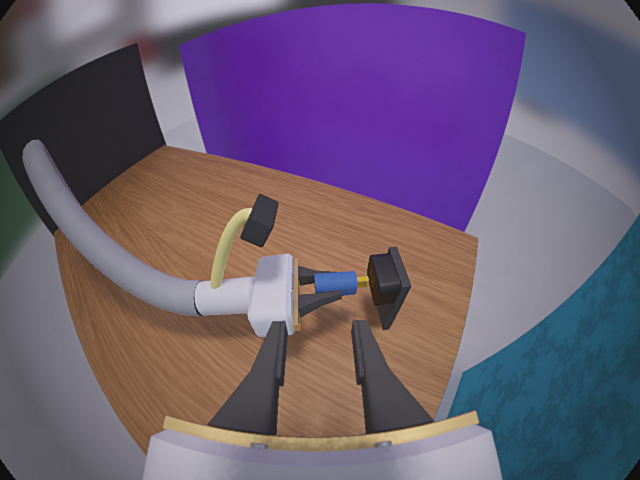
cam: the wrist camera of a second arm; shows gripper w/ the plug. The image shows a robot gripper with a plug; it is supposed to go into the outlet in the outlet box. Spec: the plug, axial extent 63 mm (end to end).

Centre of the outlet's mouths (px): [372, 277]
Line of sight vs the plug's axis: 76°
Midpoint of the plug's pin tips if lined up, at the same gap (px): [366, 278]
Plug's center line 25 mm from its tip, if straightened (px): [347, 284]
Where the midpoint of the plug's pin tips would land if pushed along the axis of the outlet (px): [373, 280]
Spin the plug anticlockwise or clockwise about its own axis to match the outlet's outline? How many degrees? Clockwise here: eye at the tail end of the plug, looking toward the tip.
Can't tell exactly from this view: probably between 11° clockwise and 28° anticlockwise. I'd look again from closer, or from another side.
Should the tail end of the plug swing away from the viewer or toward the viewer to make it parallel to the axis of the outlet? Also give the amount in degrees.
2° away
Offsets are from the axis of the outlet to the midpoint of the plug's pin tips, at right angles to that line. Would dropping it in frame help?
No
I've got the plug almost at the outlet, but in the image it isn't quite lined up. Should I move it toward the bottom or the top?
top
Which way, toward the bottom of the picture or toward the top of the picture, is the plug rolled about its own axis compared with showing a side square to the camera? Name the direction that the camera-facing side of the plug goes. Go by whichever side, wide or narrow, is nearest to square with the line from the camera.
Up
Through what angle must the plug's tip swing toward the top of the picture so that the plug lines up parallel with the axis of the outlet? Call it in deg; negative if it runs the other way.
1
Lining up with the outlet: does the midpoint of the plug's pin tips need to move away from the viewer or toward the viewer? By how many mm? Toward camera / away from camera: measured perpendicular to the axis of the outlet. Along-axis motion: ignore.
Hard to tell from this view: somewhere between 1.0 mm away and 23.0 mm away. I'd look again from closer, or from another side.
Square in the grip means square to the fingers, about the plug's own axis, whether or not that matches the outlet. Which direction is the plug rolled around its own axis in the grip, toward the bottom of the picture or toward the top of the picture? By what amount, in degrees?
Unclear from this view: probably between 8° up and 32° down. A closer look or another angle would help.
